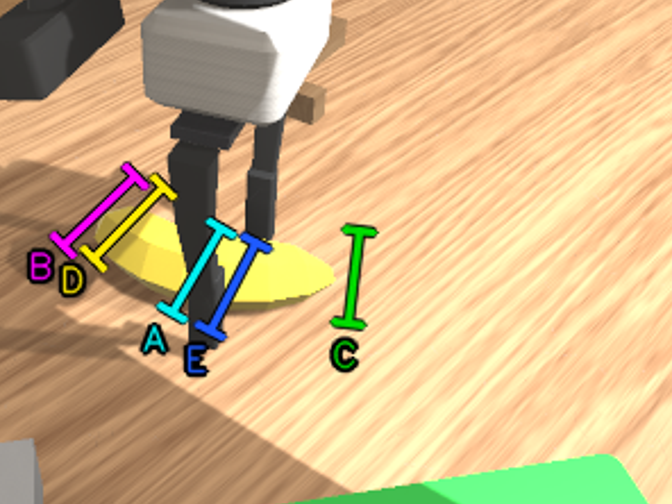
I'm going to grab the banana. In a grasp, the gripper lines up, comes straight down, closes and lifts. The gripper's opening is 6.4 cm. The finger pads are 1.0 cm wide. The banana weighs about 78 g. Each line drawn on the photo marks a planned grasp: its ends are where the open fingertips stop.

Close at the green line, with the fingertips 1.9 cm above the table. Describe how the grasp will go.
The fingers miss it, and close on air.
